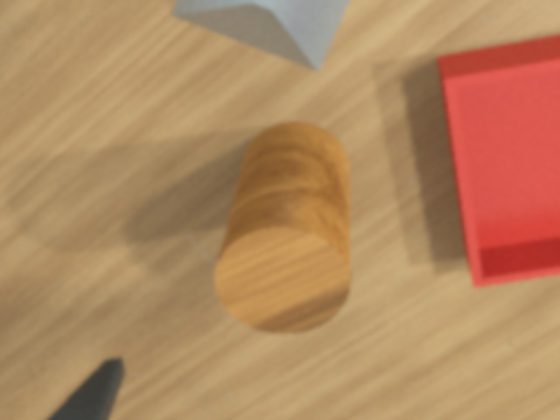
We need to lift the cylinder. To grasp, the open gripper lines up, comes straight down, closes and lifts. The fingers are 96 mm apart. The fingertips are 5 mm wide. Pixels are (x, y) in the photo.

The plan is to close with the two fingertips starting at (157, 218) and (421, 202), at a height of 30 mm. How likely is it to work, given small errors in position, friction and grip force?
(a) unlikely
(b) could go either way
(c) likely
c
